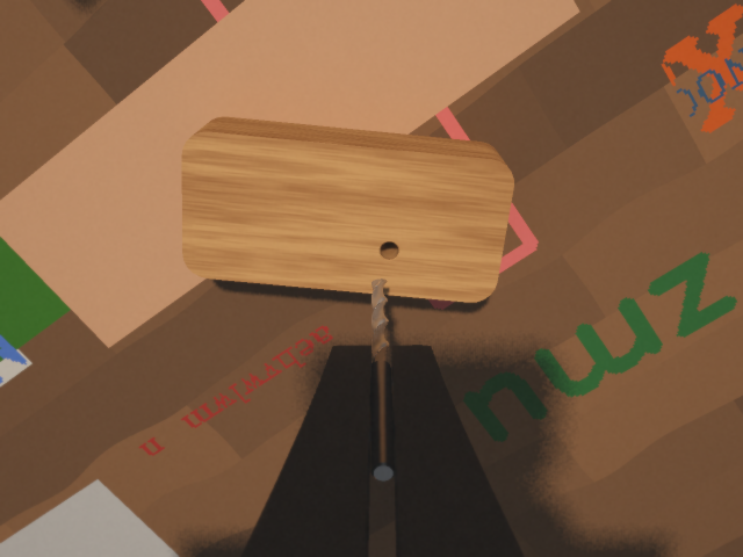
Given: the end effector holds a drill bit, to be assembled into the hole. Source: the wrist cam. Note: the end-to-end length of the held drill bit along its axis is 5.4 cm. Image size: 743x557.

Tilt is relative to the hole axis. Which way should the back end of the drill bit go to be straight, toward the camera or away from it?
Toward the camera, by 4.4°.
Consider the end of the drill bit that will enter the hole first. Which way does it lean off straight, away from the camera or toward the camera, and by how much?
Toward the camera, 4.4°
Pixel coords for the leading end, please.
[379, 282]
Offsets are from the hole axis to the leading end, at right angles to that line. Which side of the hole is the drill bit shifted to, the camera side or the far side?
The far side, 3 mm.
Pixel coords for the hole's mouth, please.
[389, 251]
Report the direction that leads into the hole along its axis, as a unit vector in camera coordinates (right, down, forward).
[0.01, -0.38, 0.92]
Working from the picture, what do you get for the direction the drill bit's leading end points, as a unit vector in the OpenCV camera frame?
[-0.01, -0.45, 0.89]
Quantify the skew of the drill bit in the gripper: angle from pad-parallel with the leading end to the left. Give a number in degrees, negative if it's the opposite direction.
0.7
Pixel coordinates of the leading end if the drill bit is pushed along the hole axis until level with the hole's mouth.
[379, 264]
